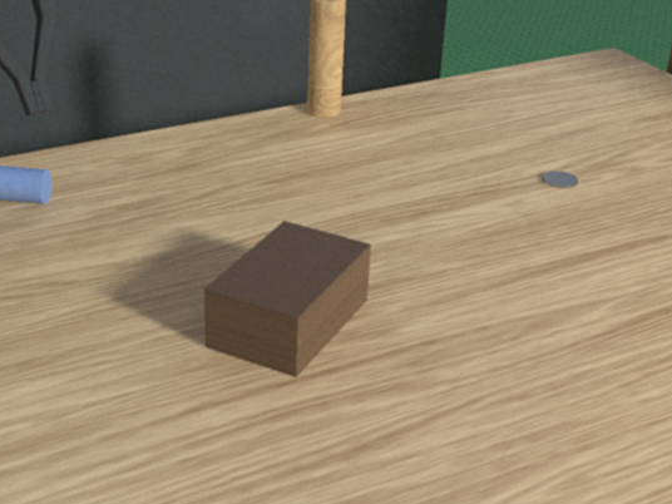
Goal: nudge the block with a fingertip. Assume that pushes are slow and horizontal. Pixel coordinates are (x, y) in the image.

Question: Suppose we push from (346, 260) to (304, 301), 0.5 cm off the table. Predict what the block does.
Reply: It slides along with almost no turn.
